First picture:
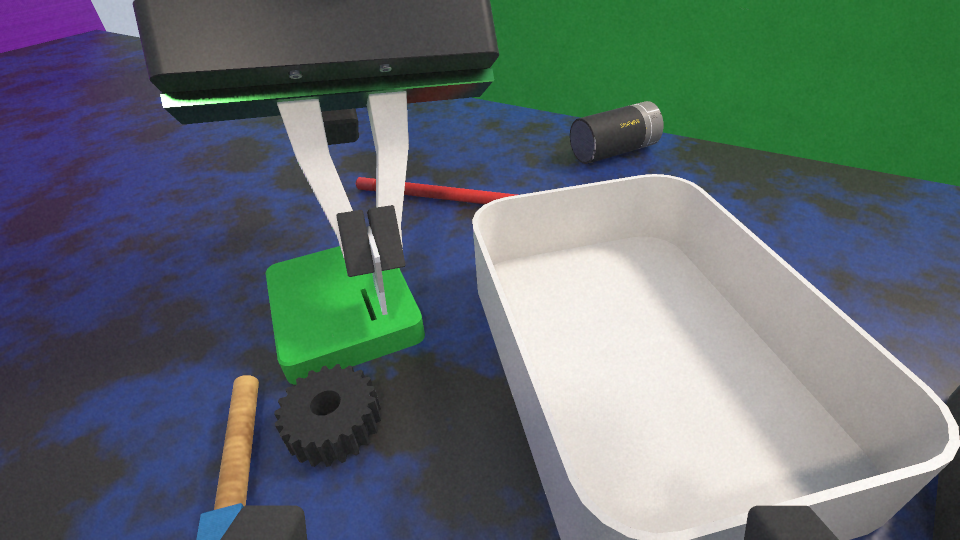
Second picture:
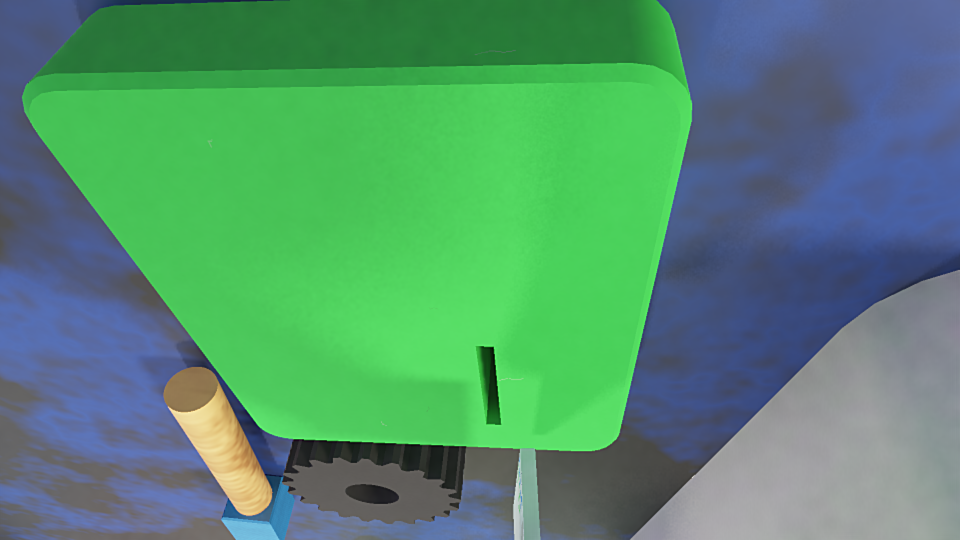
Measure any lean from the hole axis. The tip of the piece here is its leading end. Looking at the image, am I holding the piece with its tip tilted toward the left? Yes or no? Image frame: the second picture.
Yes
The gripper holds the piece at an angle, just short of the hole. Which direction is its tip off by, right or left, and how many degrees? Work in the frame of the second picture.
Left, 4 degrees
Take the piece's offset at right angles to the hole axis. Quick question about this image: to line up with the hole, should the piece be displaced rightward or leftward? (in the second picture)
It should be displaced leftward.
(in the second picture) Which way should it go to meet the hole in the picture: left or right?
Left
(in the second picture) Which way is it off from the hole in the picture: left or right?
Right
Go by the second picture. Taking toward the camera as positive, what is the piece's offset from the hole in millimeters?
-9.8 mm
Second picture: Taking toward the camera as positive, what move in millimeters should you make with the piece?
9.8 mm
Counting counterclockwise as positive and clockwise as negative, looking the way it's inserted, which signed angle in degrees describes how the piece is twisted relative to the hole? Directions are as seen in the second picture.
-4°
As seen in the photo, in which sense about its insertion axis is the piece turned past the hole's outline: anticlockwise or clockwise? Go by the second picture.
clockwise
